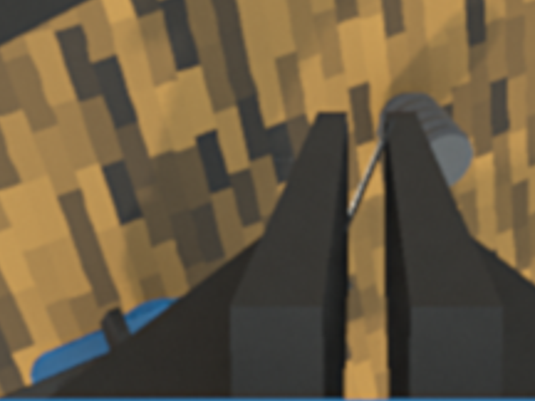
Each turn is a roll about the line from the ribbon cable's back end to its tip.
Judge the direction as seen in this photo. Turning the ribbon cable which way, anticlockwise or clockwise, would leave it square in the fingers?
Anticlockwise
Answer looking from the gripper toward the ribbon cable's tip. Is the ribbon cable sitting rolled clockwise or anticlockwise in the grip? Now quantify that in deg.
Clockwise, 23 deg
